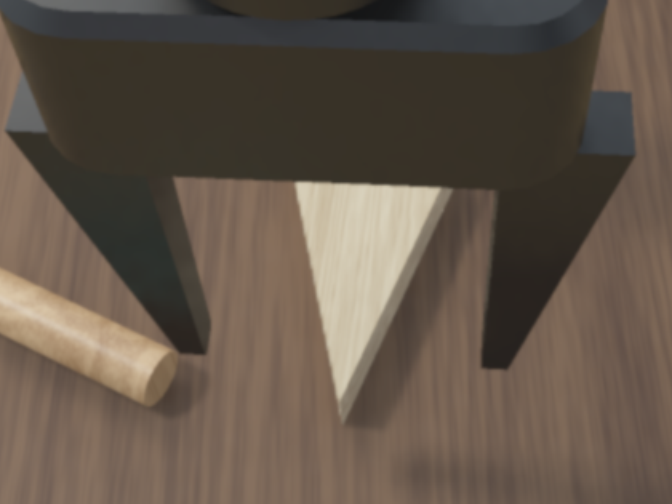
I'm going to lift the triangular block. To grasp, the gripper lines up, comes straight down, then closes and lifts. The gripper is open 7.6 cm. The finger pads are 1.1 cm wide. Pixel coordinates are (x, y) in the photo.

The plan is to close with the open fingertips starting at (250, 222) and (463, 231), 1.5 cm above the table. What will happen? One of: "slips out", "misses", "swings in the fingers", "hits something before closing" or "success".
success
